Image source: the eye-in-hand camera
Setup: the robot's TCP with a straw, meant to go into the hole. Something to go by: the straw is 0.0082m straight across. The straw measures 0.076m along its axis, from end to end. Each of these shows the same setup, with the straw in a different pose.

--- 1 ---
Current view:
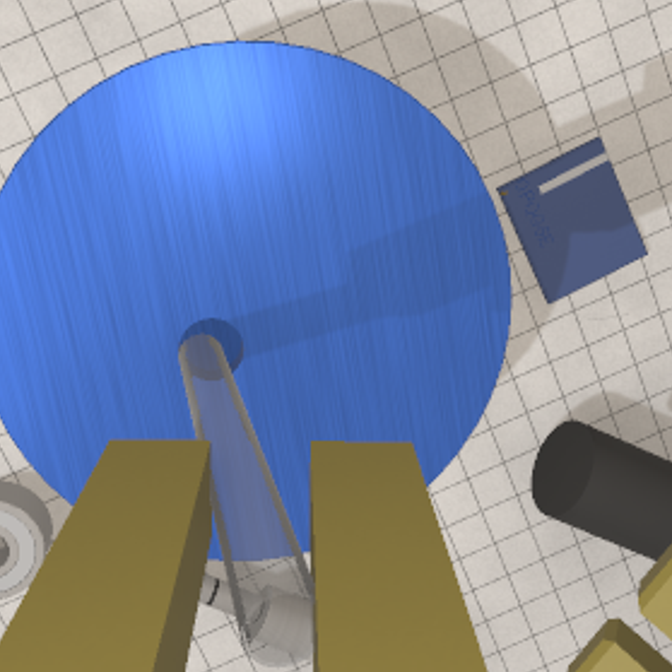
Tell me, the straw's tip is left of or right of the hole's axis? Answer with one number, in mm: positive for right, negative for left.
-1.9
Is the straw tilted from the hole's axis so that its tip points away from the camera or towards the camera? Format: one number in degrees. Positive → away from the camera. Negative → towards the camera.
0
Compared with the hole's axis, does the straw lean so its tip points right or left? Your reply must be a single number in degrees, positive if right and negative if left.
-7
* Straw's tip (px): (200, 355)
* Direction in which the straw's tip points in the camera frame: [-0.20, -0.19, 0.96]

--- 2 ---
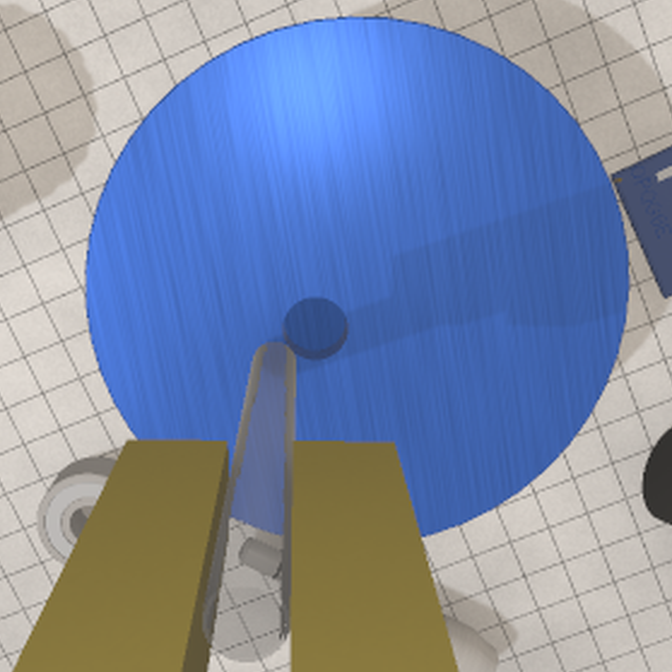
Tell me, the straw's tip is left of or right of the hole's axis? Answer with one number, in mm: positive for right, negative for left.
-7.6
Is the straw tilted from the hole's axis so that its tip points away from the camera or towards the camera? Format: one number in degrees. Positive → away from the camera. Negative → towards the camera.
1
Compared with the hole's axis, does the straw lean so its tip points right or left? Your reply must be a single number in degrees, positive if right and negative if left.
0
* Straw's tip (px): (274, 362)
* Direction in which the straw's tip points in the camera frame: [0.02, -0.15, 0.99]

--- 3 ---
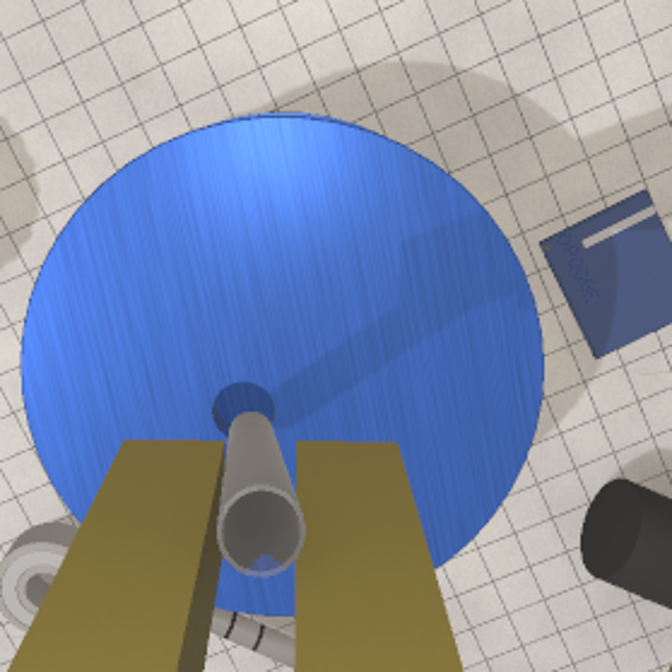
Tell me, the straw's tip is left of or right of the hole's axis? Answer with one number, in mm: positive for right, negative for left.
2.0
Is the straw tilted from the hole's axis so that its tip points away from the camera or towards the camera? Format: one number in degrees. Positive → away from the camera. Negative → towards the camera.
18
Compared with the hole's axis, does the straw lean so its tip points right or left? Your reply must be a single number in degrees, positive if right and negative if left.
-1
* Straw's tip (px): (251, 433)
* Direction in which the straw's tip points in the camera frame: [-0.05, 0.13, 0.99]
